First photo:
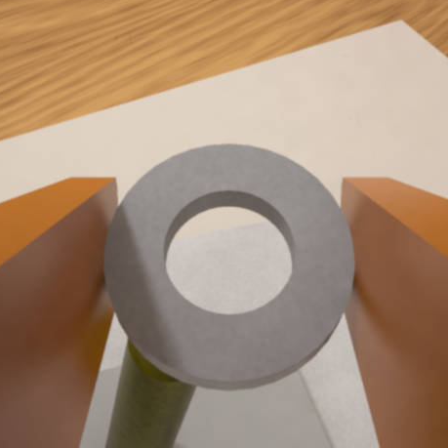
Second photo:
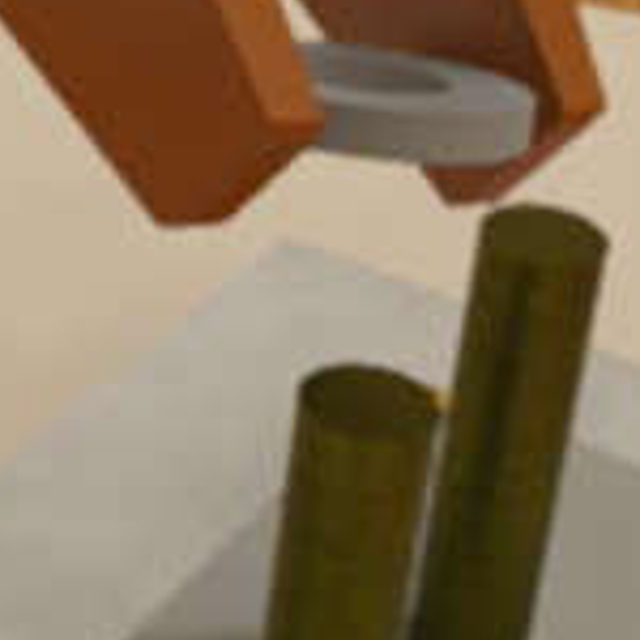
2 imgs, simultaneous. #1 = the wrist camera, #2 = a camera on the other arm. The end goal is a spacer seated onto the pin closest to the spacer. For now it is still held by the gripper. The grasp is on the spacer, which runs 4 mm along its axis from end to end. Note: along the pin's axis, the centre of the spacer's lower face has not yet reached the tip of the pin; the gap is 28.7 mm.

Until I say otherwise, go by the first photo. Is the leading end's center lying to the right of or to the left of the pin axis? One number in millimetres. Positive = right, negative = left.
+4.5

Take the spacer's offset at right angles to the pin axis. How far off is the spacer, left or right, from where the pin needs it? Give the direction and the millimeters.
4.5 mm right
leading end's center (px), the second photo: x=353, y=122
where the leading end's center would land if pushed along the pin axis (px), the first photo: x=191, y=364

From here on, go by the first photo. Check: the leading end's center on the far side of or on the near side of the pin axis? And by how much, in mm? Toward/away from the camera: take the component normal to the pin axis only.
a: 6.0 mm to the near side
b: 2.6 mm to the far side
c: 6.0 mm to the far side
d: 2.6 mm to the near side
d

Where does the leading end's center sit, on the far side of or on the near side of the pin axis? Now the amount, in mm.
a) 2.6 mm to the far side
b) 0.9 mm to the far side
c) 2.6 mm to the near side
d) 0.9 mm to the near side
c
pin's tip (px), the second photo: x=369, y=401

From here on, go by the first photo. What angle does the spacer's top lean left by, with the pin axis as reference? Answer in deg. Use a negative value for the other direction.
+8

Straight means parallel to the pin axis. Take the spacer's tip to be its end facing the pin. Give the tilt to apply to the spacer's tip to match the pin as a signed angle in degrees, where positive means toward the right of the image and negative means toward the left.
-8°
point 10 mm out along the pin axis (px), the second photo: x=383, y=310

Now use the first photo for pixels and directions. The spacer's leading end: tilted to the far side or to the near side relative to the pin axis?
far side

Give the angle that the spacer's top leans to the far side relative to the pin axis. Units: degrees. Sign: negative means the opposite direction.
-13
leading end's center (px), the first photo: x=229, y=263
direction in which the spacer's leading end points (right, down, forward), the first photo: [-0.01, 0.61, 0.79]
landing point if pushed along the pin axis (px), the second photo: x=313, y=393
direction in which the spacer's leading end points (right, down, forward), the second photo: [-0.09, 0.97, 0.22]
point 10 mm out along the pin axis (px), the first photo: x=179, y=308
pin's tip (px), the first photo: x=169, y=339
